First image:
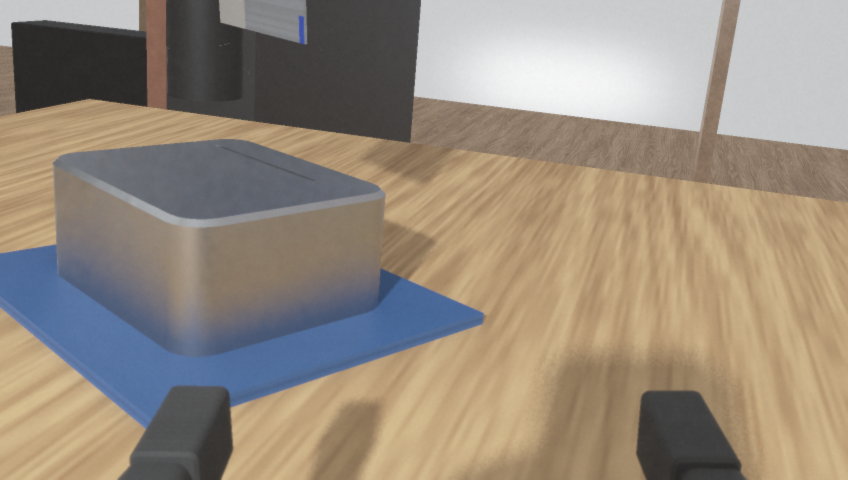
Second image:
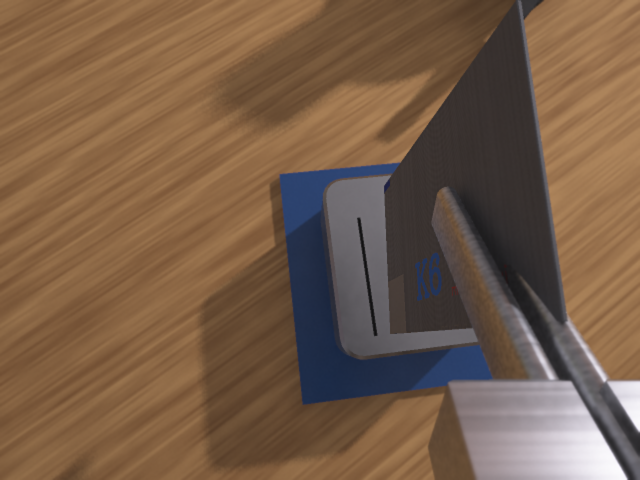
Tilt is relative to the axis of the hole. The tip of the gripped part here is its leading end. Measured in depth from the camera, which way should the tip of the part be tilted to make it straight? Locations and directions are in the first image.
Toward the camera
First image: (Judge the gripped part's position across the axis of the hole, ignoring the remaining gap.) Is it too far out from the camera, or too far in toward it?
Too far in toward the camera, 1.1 mm.
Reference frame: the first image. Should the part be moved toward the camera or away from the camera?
away from the camera
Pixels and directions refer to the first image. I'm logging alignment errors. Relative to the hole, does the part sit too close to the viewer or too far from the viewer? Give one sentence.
It sits too close to the viewer.
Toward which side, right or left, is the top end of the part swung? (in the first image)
left
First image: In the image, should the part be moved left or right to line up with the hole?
Right
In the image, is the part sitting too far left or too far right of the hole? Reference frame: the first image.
Left
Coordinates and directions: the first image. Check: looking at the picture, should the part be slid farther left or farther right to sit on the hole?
Farther right
